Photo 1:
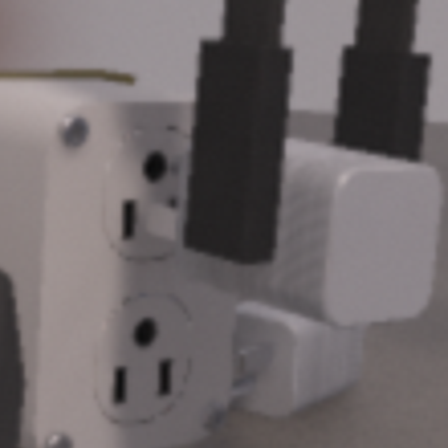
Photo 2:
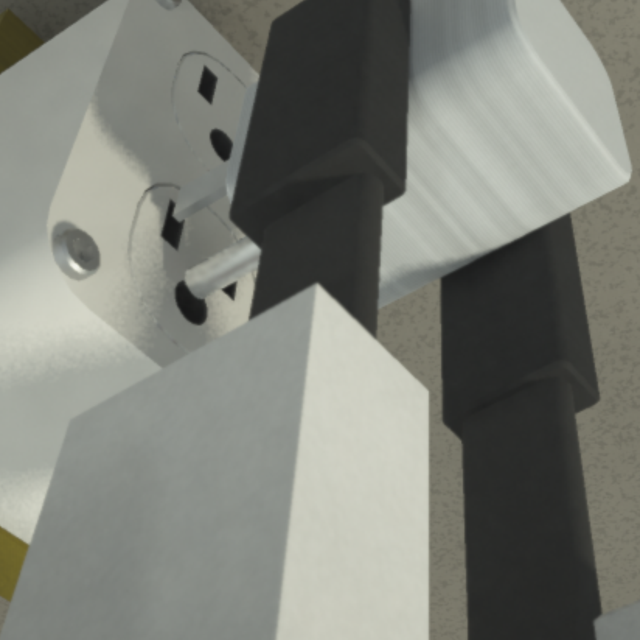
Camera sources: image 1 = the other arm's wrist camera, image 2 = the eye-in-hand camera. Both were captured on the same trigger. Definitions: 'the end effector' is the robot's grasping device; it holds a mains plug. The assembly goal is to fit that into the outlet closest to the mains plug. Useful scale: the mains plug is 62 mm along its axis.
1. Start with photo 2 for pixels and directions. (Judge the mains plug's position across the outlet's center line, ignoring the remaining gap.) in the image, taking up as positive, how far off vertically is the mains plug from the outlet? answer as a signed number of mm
+2.0 mm
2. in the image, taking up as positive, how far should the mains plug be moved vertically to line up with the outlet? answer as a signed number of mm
-2.0 mm
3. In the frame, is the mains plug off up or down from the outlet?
up
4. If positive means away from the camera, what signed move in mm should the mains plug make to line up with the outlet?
+2.2 mm
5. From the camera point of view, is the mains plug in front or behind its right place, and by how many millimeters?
In front, 2.2 mm
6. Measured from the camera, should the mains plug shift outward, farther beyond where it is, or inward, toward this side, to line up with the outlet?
Outward
